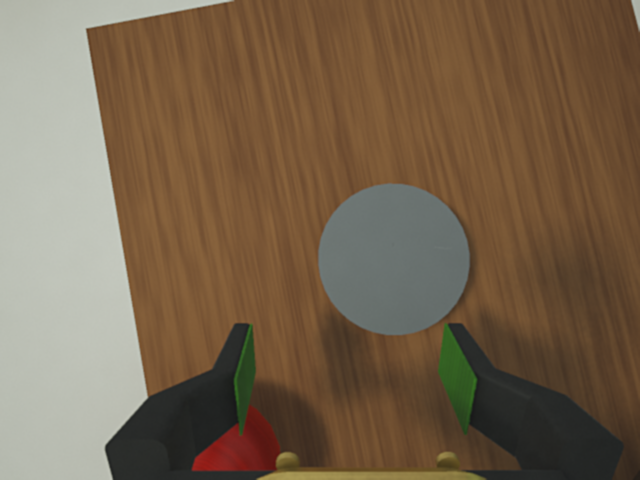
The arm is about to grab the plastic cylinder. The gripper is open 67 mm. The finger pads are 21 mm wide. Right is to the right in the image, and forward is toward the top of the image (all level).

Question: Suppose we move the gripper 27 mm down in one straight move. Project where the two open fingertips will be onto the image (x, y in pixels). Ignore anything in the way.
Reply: [264, 334] and [421, 334]

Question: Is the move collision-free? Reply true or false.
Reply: true

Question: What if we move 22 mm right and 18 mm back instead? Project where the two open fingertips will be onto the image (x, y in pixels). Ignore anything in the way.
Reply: [316, 399] and [504, 398]

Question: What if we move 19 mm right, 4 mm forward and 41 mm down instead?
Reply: [311, 320] and [454, 320]

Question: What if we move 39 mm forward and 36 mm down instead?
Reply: [268, 245] and [414, 245]

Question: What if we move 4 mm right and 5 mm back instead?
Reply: [264, 362] and [451, 362]

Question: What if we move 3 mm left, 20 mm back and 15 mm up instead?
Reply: [237, 421] and [447, 421]

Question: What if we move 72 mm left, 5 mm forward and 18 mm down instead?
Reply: [83, 326] and [248, 326]

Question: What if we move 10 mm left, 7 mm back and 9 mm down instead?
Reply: [230, 361] and [406, 360]
